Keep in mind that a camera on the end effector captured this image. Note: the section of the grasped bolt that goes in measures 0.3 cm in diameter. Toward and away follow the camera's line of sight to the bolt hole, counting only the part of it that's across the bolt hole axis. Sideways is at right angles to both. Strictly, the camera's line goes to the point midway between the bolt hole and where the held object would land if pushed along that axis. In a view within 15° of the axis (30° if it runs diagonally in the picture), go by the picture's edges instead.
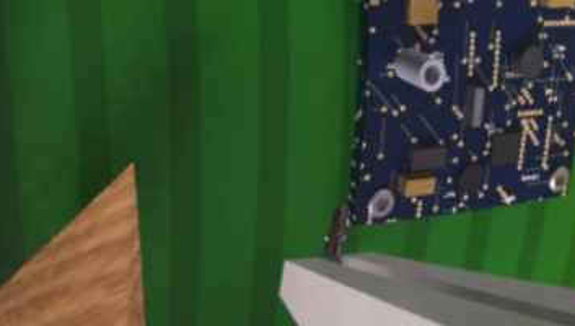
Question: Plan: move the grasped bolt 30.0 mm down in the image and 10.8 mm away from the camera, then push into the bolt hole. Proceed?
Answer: No. That move goes the wrong way. Swing the grasped bolt's back end 28° up in the image and 17° away from the camera, pivoting on its tip. Shift the grasped bolt 30.0 mm up in the image and 10.8 mm away from the camera. Then push it straight in.
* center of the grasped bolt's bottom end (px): (342, 210)
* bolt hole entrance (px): (432, 75)
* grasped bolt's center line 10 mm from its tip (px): (333, 247)
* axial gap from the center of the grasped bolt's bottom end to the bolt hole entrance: 15.4 mm
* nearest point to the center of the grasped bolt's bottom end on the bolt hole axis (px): (473, 94)
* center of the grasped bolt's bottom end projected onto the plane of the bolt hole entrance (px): (313, 179)
